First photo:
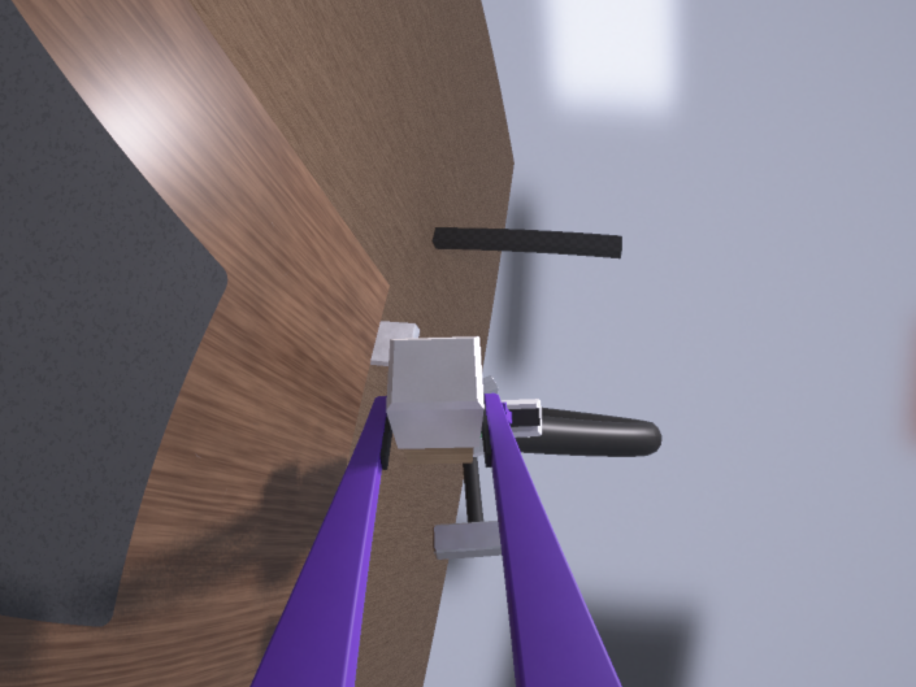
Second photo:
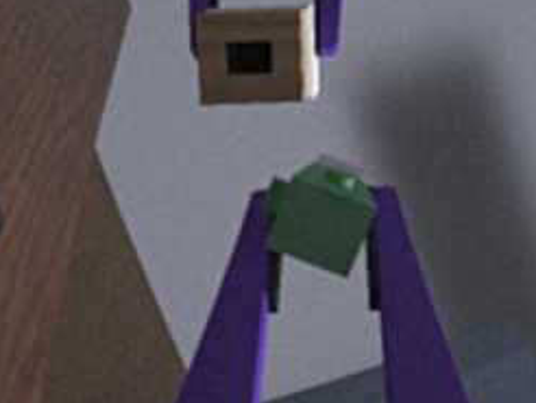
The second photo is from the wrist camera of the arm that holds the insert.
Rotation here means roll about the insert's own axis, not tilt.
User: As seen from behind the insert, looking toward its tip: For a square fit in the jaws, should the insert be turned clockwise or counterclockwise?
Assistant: Counterclockwise

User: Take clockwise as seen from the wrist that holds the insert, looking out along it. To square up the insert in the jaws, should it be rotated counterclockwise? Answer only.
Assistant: Yes
